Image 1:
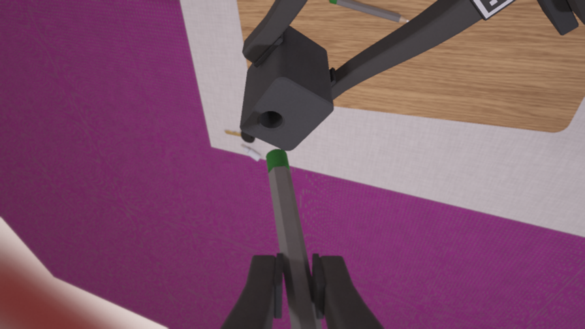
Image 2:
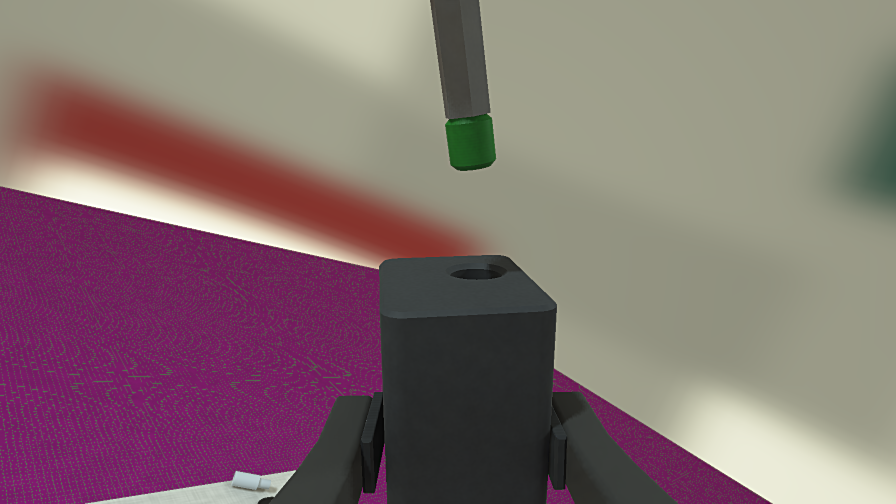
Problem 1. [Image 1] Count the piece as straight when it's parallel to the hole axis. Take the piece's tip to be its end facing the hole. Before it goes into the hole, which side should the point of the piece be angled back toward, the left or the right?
It should be angled back toward the right.
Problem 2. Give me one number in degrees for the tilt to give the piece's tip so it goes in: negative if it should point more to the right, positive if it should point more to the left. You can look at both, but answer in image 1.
-9.2°
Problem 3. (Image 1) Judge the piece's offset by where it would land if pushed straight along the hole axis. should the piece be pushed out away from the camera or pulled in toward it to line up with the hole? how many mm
pushed out away from the camera, 2.1 mm
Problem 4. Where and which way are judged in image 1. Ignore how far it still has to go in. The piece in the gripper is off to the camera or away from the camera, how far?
To the camera, 2.1 mm.
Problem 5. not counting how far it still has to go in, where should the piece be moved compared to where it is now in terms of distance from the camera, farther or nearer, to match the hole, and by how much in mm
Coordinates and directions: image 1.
farther, 2.1 mm
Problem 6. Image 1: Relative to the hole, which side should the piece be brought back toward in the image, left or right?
Left
